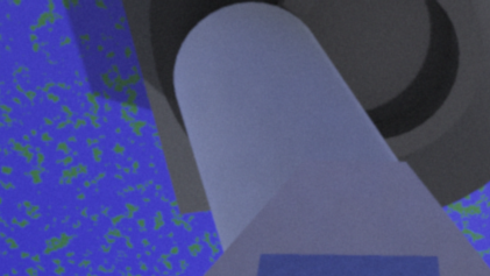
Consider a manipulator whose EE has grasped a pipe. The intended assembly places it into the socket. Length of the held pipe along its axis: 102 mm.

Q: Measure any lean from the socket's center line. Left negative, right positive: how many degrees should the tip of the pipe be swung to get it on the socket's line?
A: 11°
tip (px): (250, 78)
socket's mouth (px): (375, 63)
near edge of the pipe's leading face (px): (238, 3)
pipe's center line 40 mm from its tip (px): (289, 160)
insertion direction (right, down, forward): [-0.09, -0.61, 0.78]
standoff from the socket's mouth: 4.7 mm
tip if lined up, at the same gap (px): (377, 71)
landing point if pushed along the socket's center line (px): (250, 69)
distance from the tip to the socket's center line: 28.9 mm
